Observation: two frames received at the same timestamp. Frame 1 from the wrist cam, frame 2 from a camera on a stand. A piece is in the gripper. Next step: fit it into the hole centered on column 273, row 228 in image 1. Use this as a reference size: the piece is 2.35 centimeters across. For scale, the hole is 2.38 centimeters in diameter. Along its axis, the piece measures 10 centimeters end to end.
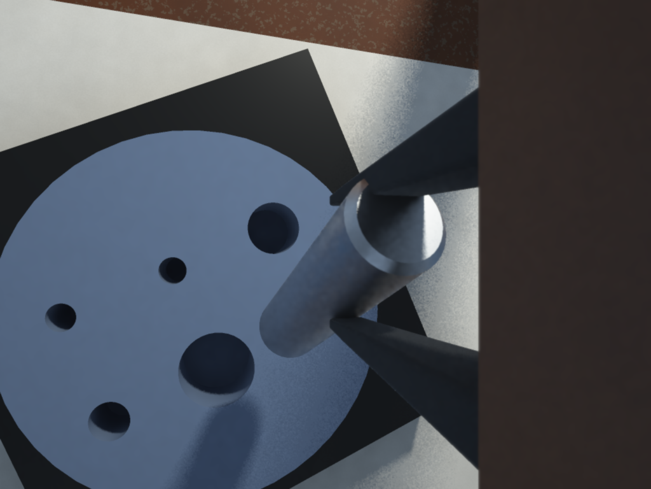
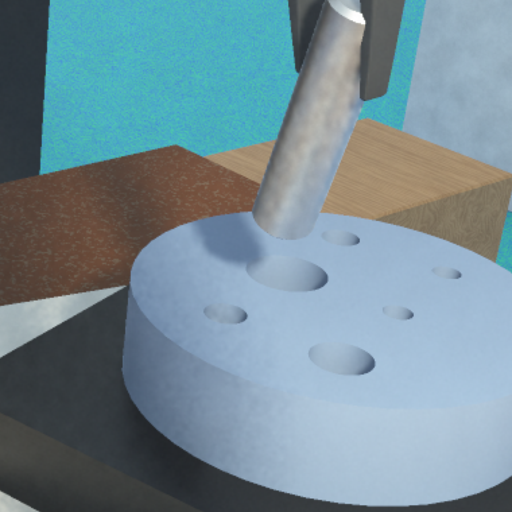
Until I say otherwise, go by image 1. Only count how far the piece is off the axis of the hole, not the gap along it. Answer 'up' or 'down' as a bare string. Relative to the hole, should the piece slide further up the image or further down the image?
up

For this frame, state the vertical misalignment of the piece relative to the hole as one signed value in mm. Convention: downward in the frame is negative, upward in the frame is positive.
-40.8 mm

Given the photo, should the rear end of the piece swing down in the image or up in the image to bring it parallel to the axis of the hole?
down

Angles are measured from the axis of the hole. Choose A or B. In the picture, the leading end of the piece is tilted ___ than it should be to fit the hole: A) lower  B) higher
A
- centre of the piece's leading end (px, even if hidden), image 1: x=288, y=327
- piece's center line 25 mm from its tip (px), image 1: x=305, y=311
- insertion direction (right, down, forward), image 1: [-0.23, 0.03, 0.97]
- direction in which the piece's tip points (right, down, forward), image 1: [-0.31, 0.37, 0.87]
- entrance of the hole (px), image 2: x=341, y=358
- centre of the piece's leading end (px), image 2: x=281, y=220
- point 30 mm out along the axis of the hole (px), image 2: x=354, y=283
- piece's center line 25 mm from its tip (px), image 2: x=300, y=171
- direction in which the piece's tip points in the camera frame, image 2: [-0.13, 0.69, 0.71]
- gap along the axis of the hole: 37.2 mm
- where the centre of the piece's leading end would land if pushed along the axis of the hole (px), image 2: x=268, y=309
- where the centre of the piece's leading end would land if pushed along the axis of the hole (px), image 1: x=276, y=316

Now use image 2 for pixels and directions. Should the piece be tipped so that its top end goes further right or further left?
left

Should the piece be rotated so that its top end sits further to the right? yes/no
no
